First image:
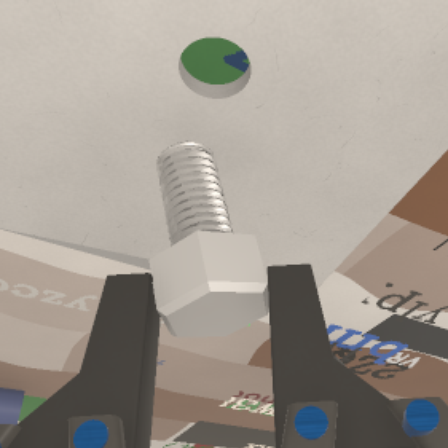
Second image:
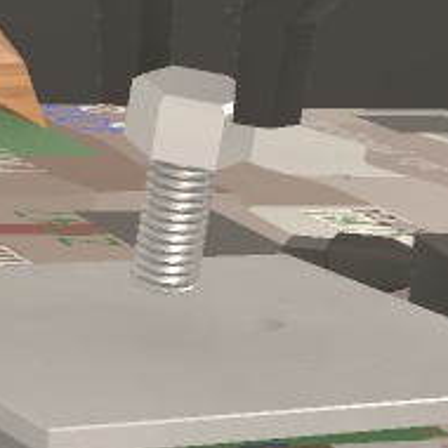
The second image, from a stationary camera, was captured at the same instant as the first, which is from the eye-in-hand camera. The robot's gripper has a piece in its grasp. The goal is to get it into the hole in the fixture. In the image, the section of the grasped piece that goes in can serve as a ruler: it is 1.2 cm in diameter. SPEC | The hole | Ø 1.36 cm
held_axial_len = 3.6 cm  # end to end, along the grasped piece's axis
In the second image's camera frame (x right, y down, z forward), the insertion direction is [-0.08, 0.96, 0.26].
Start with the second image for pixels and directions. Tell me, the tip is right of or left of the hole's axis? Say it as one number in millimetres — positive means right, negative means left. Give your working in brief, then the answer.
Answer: Tip at (163, 280), hole at (246, 322)
Gap along the axis ≈ 8.1 mm
Pushed straight in, it lands at (160, 327)
Its miss has a component of 85.2 px left
Scale that way ≈ 5.75 px/mm
Offset = 85.2 / 5.75 = 14.8 mm
So: -14.8
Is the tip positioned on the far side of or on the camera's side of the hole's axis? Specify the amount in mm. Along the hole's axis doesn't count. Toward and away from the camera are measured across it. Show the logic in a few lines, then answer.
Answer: The second image: tip at (163, 280), hole at (246, 322)
The first image: tip at (185, 160), hole at (215, 69)
Let g be the gap along the axis, d the offset away from the second image's camera, and s the offset to the right in the second image
s ≈ -14.8 mm
In the second image it looks 6.1 mm out along the axis: 0.98 g + 0.22 d = 6.1
In the first image it looks 17.8 mm out along the axis: 0.59 g - 0.6 d - 0.54 s = 17.8
Solving: g = 8.1 mm, d = -8.4 mm
So: 8.4 mm to the camera's side
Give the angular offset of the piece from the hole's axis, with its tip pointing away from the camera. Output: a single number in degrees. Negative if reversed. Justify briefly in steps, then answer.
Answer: If it were straight, the piece would be seen about 78° from end-on
It's seen about 68° from end-on
Its rear end leans 78 - 68 = 10° towards the camera, so its tip points away from the camera
So: 10
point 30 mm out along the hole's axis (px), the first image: (212, 187)
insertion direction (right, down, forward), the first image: [-0.06, -0.82, 0.57]
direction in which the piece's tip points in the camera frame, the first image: [-0.25, -0.84, 0.48]
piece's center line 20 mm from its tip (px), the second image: (182, 172)
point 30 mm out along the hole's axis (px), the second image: (257, 153)
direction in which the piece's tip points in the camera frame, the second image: [-0.19, 0.89, 0.42]
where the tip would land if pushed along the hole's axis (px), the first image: (187, 132)
